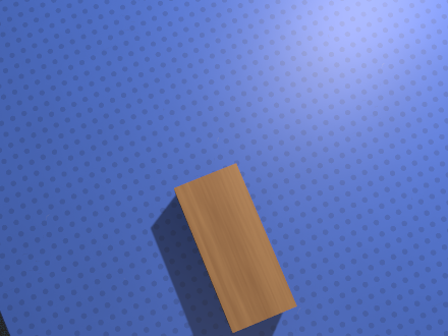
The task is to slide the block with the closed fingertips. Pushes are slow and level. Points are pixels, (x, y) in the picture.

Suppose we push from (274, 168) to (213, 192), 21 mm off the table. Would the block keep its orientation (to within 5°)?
No.
